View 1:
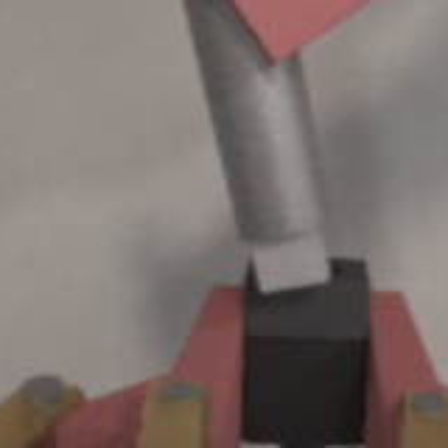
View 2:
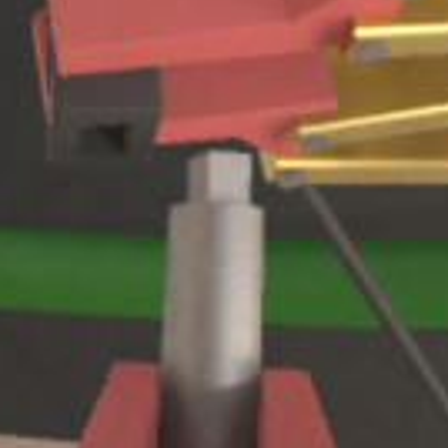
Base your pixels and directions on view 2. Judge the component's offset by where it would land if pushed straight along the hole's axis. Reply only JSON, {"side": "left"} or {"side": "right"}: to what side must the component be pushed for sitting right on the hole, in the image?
{"side": "left"}
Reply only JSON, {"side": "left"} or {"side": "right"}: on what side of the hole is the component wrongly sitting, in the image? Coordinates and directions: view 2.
{"side": "right"}
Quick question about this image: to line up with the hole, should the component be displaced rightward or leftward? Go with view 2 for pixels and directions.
It should be displaced leftward.
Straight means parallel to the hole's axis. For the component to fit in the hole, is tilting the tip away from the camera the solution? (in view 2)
Yes
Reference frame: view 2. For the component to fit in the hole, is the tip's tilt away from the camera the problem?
No
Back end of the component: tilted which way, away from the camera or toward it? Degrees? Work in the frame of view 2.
Away from the camera, 14°
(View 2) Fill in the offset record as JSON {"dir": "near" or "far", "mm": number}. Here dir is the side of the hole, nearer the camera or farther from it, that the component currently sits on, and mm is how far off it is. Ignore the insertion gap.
{"dir": "far", "mm": 3.3}
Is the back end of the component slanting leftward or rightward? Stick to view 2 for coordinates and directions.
It slants leftward.
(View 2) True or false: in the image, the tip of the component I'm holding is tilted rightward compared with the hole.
True
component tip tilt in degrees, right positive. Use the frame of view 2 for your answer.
7
